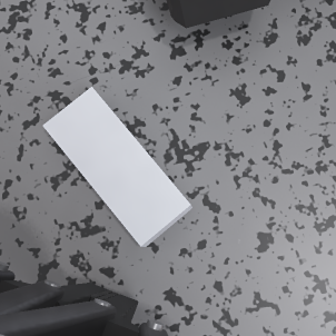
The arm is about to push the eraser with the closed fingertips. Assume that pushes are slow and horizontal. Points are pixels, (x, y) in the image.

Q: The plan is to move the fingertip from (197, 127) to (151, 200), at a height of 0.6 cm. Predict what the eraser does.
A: It slides, and turns clockwise by about 40° (seen from above).
